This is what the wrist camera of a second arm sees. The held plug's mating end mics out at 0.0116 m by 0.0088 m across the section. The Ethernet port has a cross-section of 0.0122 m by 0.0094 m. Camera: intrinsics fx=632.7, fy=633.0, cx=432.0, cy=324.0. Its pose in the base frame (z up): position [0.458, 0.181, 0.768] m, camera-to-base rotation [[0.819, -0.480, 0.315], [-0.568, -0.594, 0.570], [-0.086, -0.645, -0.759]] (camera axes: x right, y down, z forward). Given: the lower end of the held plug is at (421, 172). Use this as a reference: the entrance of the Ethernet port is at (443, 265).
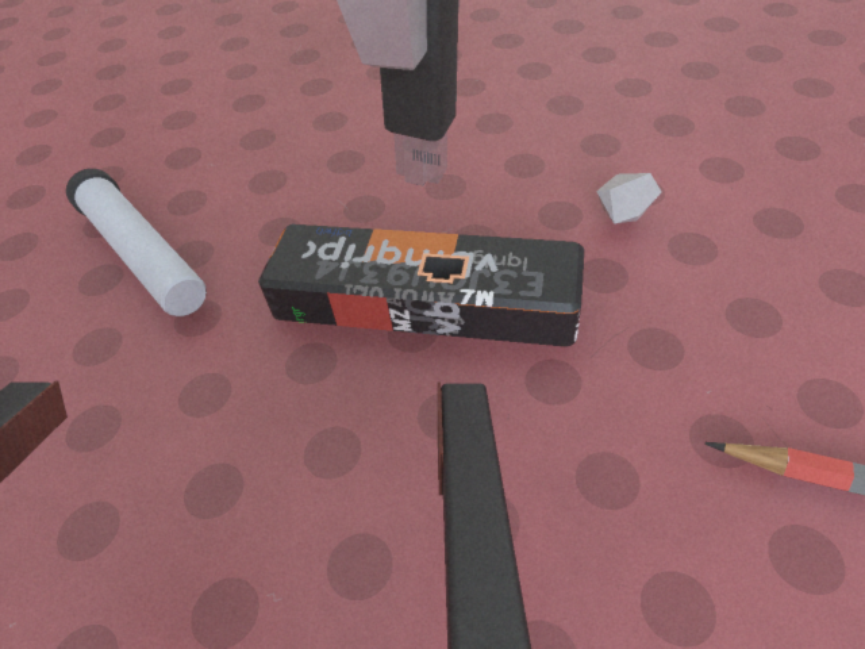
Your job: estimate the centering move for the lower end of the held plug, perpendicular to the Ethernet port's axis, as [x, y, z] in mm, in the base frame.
[3.3, -0.7, 0.0]
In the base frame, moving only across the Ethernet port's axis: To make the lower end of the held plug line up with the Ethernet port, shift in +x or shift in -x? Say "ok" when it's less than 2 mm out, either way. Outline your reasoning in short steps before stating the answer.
Move right ≈ 3.2 mm, along [0.86, -0.51, 0.00]
Move away from the camera ≈ 1.1 mm, along [0.51, 0.86, 0.00]
x: 3.2 × 0.86 + 1.1 × 0.51 = 3.3 mm
Final answer: +x
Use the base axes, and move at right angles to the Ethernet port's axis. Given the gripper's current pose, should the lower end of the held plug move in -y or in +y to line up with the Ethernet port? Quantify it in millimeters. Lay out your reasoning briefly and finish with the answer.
Move right ≈ 3.2 mm, along [0.86, -0.51, 0.00]
Move away from the camera ≈ 1.1 mm, along [0.51, 0.86, 0.00]
y: 3.2 × -0.51 + 1.1 × 0.86 = -0.7 mm
Final answer: -y, 0.7 mm
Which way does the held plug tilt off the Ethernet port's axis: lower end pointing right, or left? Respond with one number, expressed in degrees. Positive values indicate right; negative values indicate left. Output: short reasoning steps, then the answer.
Lower end at (421, 172)
20 mm back along its center line: (420, 104)
If it were straight, that would be at (413, 102)
The difference has a component of 6.2 px right
At about 4.21 px/mm, that's 6.2 / 4.21 = 1.5 mm
Its top leans asin(1.5 / 20) = 4° that way, so its lower end points left
Final answer: -4
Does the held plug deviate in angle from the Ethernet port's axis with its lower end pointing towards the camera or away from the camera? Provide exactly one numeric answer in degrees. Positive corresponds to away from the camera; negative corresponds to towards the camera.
3
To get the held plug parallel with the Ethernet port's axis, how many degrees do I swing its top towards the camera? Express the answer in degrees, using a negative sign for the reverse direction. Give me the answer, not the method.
-3
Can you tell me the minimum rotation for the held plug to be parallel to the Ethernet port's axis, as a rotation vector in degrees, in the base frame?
[-5, -2, 0]
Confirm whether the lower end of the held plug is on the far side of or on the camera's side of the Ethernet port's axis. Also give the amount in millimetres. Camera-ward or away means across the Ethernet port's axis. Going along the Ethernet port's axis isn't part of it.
camera's side, 1.1 mm
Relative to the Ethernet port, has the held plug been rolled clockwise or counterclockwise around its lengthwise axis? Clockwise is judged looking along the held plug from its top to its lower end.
clockwise
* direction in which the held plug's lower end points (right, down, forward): [0.01, 0.61, 0.79]
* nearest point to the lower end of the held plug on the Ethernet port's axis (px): (433, 168)
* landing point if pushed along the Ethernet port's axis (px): (433, 269)
